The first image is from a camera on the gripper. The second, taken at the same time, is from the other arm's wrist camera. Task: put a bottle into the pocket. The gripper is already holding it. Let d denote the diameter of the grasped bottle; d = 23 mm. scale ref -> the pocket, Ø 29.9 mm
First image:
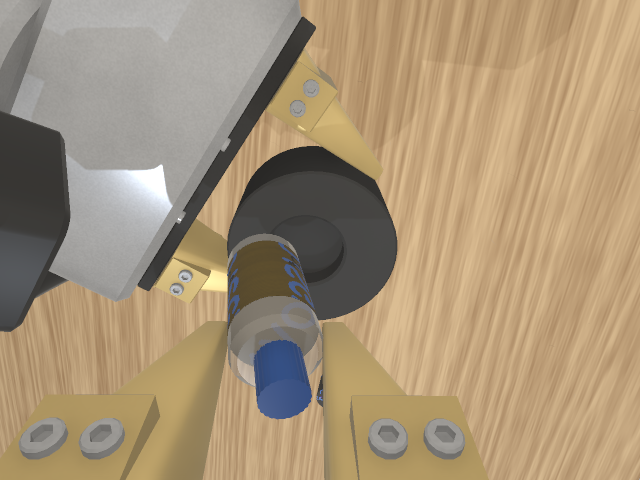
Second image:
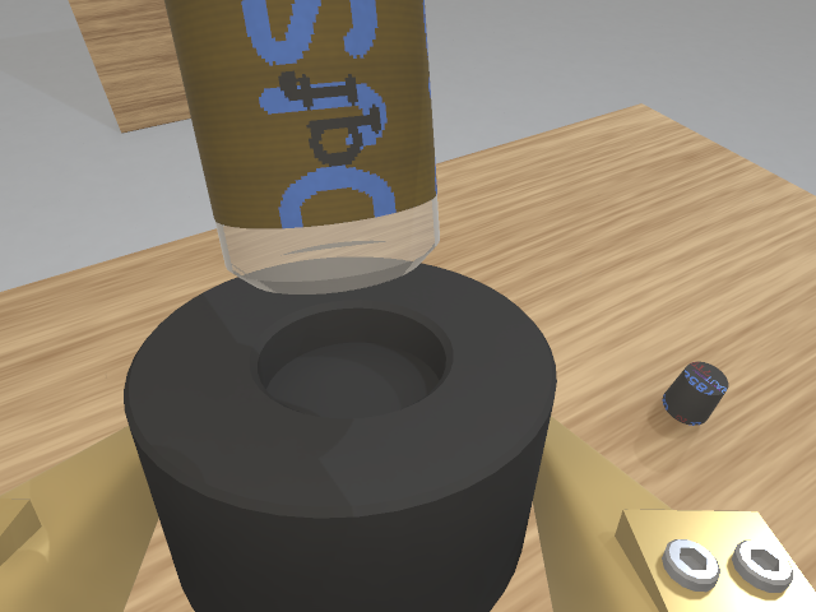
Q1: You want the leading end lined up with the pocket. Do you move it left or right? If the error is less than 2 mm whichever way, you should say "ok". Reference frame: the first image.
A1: right
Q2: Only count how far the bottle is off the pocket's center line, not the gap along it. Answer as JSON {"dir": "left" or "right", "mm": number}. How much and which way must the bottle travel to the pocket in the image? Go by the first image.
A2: {"dir": "right", "mm": 14.8}
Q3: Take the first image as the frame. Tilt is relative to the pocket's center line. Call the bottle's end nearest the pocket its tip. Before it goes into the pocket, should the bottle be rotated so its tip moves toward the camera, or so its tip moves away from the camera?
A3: It should be rotated so its tip moves toward the camera.
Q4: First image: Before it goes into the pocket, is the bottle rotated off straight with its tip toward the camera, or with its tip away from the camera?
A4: It's rotated with its tip away from the camera.
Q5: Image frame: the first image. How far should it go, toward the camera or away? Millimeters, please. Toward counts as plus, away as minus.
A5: -7.3 mm
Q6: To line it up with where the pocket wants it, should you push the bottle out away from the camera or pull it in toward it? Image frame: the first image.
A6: Push out
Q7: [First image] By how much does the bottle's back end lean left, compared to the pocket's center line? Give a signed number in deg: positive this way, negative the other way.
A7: -11
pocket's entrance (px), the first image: (305, 252)
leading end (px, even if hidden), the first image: (263, 262)
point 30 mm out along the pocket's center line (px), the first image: (304, 297)
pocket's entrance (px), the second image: (353, 349)
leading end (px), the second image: (337, 263)
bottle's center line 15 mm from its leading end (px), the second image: (316, 120)
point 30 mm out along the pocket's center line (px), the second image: (346, 161)
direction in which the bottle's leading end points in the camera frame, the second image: [0.09, 0.93, 0.37]
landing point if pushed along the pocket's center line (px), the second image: (344, 421)
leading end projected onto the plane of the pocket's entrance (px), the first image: (269, 231)
